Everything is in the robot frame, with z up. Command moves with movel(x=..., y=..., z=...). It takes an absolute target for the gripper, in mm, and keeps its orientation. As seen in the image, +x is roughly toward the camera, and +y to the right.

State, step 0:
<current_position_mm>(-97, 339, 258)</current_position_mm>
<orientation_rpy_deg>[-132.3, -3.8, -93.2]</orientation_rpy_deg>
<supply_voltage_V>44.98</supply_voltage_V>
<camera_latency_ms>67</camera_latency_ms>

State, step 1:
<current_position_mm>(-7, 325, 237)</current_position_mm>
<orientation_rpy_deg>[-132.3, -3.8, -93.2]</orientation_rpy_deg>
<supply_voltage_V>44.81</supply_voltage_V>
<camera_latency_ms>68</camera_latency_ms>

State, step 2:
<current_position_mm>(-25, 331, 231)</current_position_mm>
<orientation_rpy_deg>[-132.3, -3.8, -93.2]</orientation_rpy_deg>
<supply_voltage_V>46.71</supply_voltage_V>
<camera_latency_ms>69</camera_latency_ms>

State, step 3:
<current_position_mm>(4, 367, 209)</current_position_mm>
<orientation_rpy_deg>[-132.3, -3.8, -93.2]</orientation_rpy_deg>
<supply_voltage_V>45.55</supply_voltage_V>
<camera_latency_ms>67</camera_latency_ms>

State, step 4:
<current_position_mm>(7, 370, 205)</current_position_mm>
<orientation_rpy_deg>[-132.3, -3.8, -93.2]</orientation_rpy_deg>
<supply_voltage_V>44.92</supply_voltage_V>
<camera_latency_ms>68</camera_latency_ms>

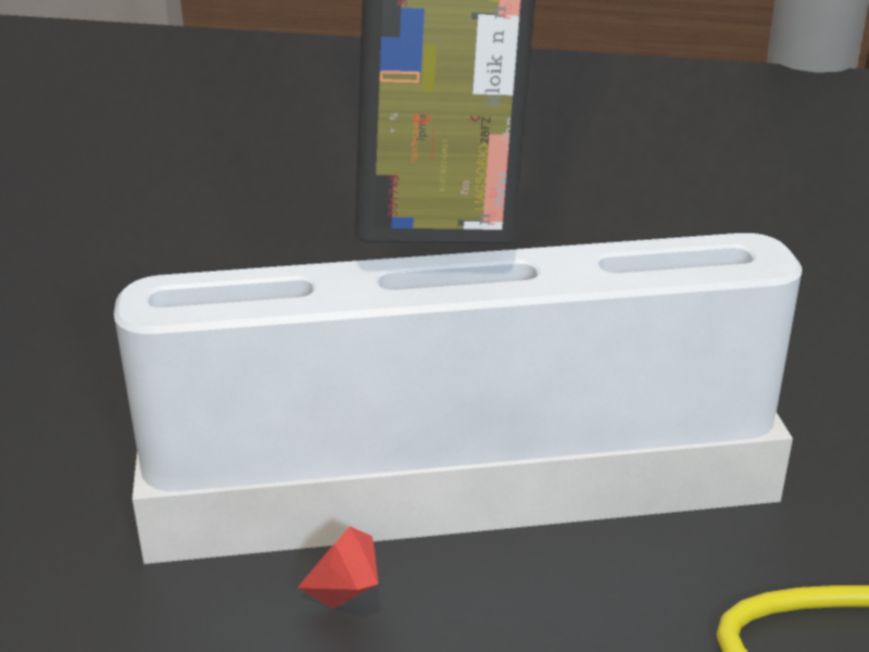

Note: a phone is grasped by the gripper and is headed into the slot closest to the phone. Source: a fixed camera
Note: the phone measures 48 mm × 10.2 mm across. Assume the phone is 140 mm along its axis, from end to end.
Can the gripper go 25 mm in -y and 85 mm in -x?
movel(x=-78, y=345, z=205)

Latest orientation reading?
[-132.3, -3.8, -93.2]

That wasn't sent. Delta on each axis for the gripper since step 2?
(32, 39, -26)

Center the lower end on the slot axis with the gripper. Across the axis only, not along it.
movel(x=6, y=377, z=205)
